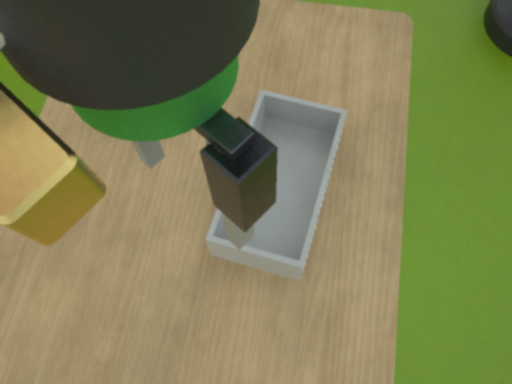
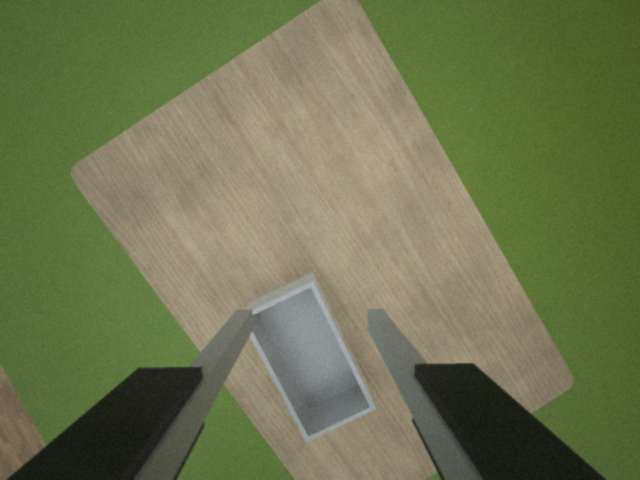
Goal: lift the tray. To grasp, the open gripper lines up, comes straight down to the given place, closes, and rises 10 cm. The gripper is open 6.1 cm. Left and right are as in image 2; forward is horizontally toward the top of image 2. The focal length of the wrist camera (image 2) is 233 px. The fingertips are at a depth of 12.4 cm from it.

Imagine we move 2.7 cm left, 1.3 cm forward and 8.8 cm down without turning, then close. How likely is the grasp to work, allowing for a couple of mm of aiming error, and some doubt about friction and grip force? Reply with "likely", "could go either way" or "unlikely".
unlikely

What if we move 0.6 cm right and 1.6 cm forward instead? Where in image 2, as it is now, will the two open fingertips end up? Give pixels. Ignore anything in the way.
(263, 288) and (378, 288)

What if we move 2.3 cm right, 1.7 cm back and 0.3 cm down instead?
(297, 346) and (406, 345)

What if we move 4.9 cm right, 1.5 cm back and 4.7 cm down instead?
(335, 311) and (416, 311)
